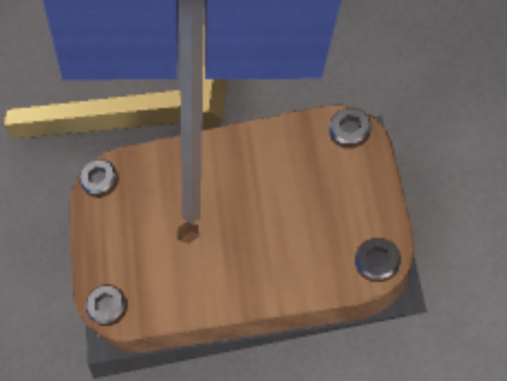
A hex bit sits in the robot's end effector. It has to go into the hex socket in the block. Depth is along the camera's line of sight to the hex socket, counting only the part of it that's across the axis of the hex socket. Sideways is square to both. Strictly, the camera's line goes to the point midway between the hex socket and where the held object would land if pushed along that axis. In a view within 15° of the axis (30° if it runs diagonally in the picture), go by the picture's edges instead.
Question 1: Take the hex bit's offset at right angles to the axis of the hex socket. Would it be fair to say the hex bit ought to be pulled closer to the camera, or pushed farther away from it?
pulled
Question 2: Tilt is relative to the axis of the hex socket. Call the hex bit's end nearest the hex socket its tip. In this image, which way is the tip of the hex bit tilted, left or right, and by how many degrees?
Left, 14.5 degrees
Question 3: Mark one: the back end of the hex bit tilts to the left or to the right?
right
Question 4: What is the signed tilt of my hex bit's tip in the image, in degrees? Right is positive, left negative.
-14.5°
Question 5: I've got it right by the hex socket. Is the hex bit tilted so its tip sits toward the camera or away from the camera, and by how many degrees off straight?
Tip toward the camera, 4.3°
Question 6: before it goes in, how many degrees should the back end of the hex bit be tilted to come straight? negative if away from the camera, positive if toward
+4.3°
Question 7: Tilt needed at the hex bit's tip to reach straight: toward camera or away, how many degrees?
Away, 4.3°
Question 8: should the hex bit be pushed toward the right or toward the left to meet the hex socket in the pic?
toward the left
